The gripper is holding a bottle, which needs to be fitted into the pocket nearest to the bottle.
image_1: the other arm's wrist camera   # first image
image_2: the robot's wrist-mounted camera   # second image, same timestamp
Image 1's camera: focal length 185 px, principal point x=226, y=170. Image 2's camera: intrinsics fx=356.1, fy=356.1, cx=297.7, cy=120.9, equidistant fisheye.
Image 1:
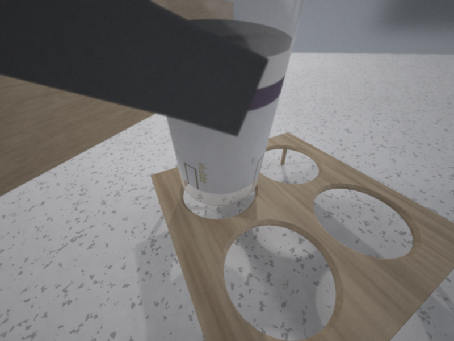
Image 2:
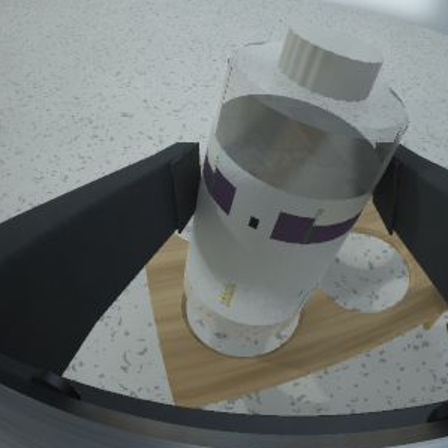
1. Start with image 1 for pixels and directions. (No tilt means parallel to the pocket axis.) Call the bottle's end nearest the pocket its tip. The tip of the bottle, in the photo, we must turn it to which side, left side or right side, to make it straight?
right

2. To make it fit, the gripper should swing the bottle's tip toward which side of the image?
Right

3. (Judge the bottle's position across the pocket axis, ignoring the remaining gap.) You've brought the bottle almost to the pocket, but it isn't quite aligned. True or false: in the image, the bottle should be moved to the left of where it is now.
True

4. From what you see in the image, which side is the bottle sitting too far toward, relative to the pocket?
The right

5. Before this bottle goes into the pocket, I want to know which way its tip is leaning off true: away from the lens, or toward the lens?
Away from the lens

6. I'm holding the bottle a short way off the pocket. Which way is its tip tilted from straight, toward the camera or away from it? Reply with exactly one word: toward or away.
away
